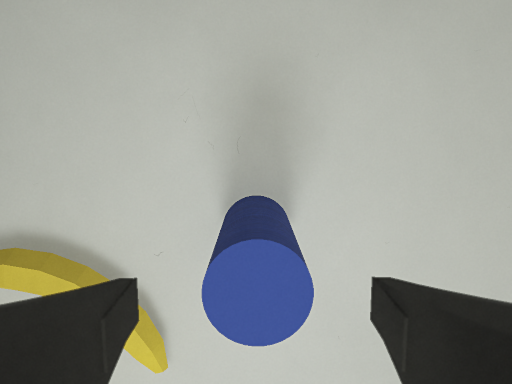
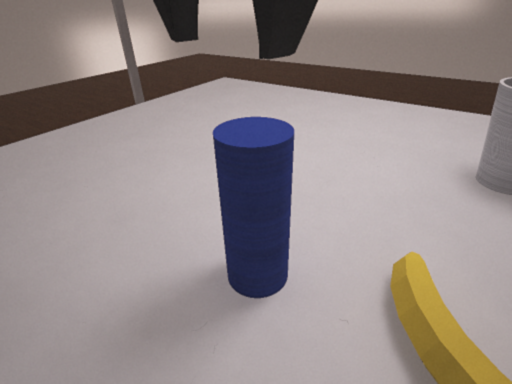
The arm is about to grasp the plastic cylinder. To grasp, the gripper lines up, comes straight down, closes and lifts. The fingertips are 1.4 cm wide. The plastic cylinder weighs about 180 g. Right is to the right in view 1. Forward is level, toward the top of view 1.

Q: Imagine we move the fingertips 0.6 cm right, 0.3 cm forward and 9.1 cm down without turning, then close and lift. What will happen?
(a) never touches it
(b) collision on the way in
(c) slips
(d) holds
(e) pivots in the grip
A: d
